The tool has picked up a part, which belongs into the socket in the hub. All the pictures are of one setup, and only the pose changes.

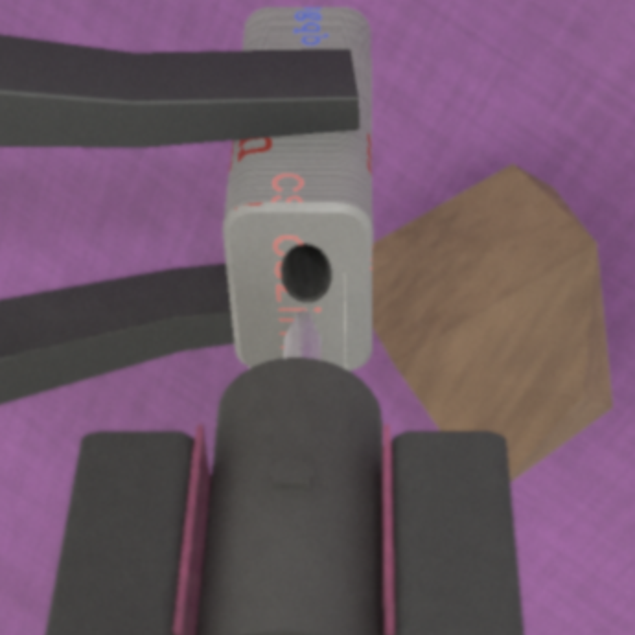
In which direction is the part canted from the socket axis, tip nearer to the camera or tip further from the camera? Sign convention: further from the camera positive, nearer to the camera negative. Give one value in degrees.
0
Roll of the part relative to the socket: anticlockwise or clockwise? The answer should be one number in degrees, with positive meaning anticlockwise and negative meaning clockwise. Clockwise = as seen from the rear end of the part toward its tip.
0
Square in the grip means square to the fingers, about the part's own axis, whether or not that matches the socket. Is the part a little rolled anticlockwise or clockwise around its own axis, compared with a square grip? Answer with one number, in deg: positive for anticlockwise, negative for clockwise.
0
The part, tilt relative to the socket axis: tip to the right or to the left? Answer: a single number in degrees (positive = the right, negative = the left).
0
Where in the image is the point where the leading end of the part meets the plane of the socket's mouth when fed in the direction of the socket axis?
(306, 273)
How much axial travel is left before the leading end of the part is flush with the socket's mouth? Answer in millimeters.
8.2 mm

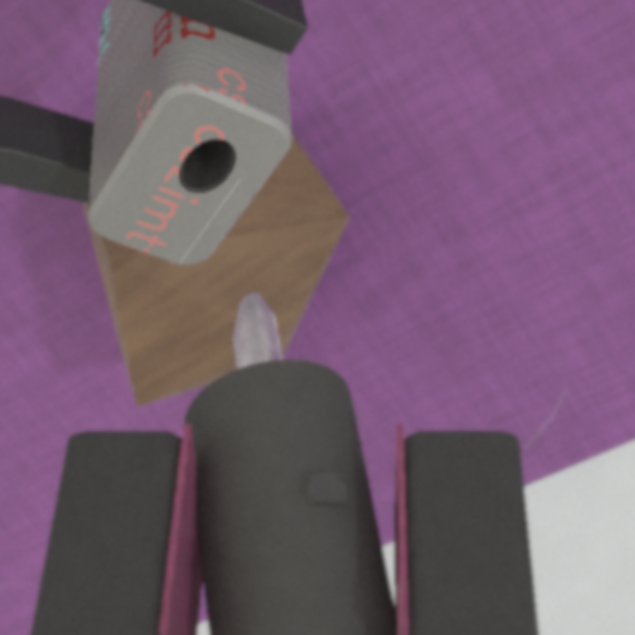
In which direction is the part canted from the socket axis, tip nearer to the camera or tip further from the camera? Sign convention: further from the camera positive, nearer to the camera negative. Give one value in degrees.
-5
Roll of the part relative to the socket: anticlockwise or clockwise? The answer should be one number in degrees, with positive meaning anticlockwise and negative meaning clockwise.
11
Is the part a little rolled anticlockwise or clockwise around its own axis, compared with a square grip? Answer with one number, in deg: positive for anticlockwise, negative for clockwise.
-22
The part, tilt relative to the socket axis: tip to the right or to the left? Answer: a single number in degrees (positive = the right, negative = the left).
-6
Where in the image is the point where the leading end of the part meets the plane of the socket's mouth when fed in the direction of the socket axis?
(245, 163)
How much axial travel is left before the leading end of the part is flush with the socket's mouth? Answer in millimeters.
23.1 mm

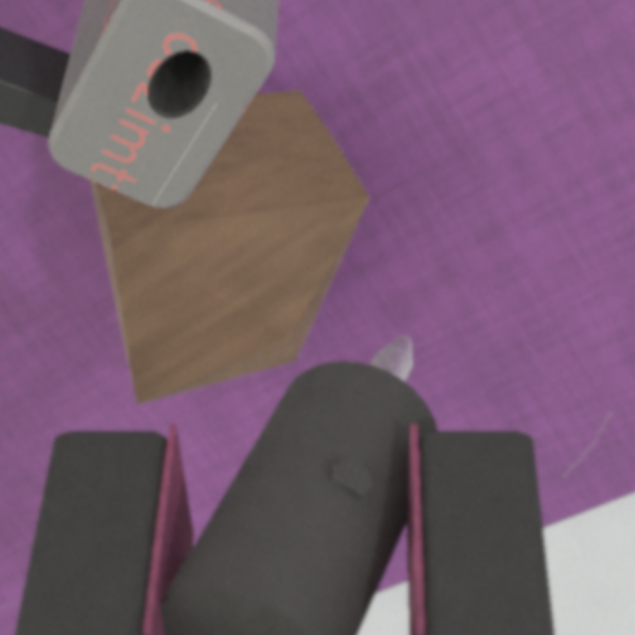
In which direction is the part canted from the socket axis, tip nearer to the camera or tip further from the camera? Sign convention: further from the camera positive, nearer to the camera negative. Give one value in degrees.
5
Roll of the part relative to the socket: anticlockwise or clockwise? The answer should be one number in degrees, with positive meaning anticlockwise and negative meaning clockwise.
4
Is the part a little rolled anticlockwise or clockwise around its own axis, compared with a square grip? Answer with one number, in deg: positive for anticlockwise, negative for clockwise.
-28
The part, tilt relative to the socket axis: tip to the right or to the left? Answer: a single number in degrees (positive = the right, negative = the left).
20
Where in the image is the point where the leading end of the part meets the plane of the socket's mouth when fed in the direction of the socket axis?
(398, 259)
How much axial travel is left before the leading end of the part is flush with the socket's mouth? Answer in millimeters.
14.7 mm

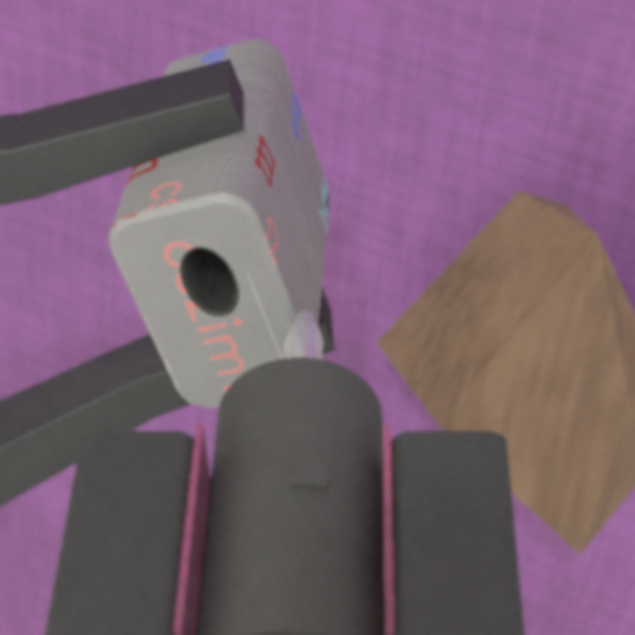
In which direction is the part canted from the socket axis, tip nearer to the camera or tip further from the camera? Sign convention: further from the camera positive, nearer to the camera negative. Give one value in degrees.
-9
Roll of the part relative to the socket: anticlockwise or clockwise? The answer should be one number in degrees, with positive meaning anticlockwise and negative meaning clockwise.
-25
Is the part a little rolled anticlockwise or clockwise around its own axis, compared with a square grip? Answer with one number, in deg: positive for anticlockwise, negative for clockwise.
-9
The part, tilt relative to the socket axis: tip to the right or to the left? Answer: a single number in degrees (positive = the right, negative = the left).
-3
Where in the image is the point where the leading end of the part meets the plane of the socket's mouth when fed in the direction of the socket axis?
(304, 320)
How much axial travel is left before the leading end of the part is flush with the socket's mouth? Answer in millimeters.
0.5 mm

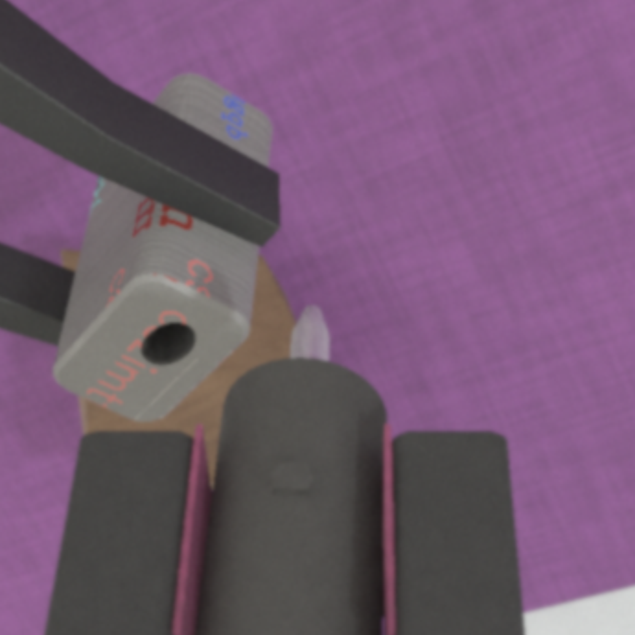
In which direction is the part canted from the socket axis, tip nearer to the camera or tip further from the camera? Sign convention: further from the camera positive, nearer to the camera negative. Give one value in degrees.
0
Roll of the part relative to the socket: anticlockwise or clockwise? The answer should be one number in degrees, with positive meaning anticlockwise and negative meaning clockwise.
37
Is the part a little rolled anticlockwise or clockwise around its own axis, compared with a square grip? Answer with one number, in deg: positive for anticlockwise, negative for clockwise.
0
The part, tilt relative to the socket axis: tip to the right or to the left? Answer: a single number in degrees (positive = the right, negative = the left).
0
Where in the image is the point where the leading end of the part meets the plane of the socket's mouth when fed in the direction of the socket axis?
(318, 242)
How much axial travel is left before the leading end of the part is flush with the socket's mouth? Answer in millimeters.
12.3 mm

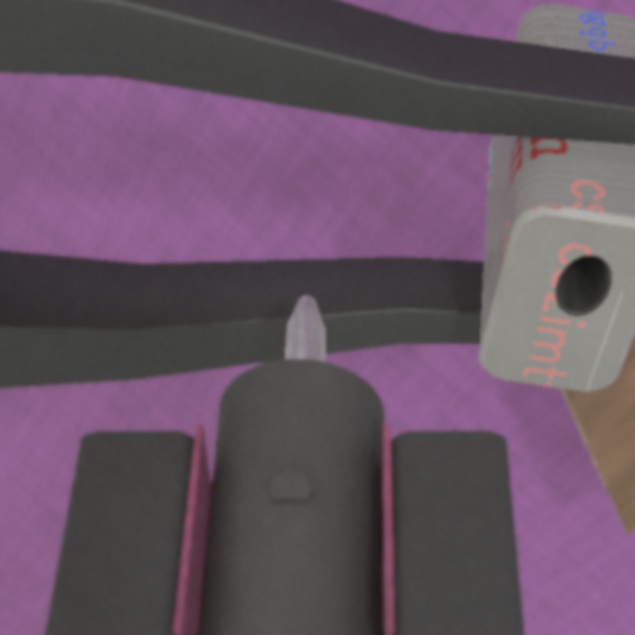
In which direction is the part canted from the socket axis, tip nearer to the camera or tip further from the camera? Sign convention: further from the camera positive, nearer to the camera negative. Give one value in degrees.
-7
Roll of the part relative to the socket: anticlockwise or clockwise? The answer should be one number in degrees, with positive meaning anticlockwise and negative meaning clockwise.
7
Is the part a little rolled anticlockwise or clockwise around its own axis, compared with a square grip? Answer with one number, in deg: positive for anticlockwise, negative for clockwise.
0
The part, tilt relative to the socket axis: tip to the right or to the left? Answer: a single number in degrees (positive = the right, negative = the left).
-5
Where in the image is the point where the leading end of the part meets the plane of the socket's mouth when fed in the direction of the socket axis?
(312, 275)
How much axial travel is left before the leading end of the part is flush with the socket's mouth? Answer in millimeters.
5.3 mm

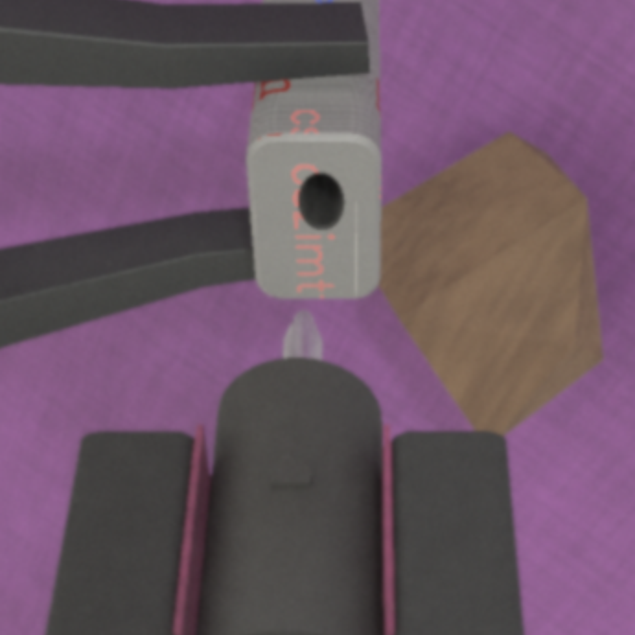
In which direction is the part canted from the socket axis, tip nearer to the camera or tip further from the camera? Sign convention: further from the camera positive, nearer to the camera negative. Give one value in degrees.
-2
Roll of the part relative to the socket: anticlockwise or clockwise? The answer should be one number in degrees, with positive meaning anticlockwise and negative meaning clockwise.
0
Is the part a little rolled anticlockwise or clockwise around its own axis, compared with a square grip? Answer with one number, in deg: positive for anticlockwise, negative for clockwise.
0
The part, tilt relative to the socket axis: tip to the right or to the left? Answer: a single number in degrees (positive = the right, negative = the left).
0
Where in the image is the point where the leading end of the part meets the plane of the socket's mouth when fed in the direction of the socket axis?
(310, 175)
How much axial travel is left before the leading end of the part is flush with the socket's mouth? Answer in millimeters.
27.5 mm

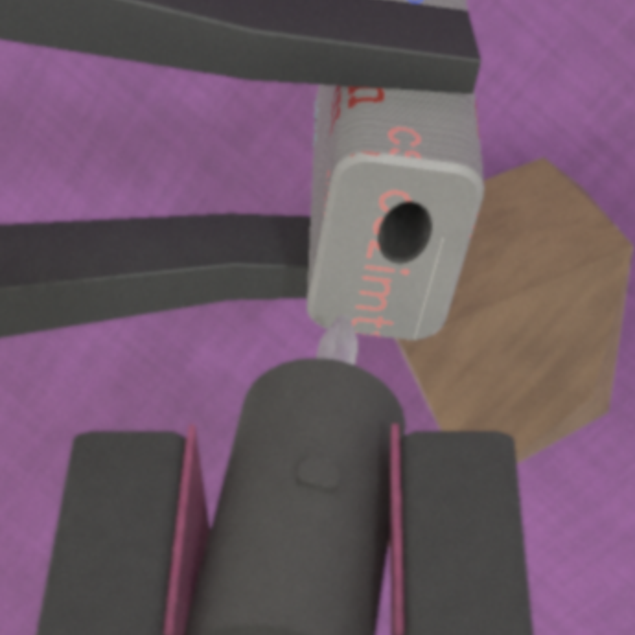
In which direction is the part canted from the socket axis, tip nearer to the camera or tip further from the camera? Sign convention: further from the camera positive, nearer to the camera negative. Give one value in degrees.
1
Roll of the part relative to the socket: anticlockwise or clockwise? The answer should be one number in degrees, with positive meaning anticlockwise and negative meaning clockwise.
-2
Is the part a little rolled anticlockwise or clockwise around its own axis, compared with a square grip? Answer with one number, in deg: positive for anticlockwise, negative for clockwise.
-12
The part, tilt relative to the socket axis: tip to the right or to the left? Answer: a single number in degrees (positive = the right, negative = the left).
7
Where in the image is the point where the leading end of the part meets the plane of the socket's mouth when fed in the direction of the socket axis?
(343, 275)
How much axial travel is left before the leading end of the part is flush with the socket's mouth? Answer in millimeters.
8.5 mm
